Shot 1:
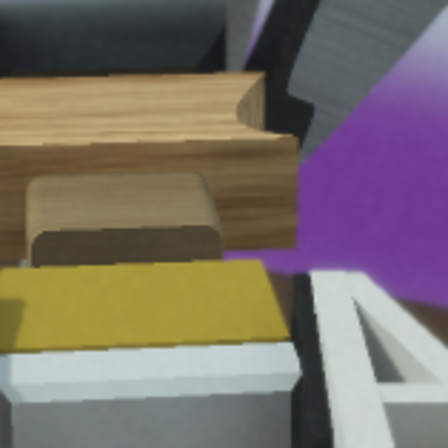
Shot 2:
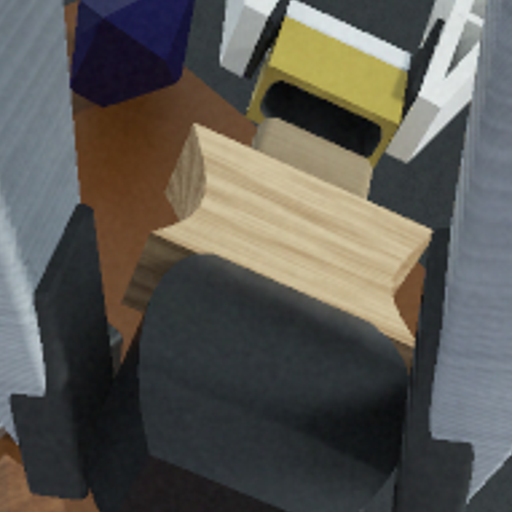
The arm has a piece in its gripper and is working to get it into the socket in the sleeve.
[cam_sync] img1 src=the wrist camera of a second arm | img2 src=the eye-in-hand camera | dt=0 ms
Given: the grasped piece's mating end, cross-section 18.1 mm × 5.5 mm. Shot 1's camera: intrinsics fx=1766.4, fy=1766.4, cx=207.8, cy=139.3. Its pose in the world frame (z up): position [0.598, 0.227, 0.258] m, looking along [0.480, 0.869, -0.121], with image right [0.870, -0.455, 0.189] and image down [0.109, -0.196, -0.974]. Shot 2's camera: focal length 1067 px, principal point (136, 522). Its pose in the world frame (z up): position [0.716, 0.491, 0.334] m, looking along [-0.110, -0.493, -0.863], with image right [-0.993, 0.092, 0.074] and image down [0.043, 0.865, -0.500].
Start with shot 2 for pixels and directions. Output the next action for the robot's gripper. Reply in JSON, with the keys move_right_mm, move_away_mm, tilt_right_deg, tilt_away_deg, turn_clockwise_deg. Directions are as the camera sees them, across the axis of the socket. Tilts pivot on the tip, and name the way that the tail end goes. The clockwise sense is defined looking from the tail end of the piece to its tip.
{"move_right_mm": 0.0, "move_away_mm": 1.3, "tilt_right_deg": 0, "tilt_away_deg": 0, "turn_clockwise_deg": 0}

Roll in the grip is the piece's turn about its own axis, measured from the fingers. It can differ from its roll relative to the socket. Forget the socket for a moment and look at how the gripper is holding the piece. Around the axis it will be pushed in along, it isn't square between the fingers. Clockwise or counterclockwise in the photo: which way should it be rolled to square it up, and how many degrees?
counterclockwise, 23 degrees
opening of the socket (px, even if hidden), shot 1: (131, 316)
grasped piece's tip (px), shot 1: (126, 255)
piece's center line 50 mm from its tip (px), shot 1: (101, 105)
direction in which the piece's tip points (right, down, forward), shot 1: [0.10, 0.29, -0.95]
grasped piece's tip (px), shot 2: (313, 152)
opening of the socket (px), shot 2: (321, 121)
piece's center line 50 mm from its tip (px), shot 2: (257, 374)
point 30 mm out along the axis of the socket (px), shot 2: (293, 231)
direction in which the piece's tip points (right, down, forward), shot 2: [0.24, -0.75, 0.62]
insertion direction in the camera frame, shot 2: [0.24, -0.75, 0.62]
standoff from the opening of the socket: 11.4 mm
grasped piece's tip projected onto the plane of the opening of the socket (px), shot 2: (322, 113)
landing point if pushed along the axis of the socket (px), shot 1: (135, 302)
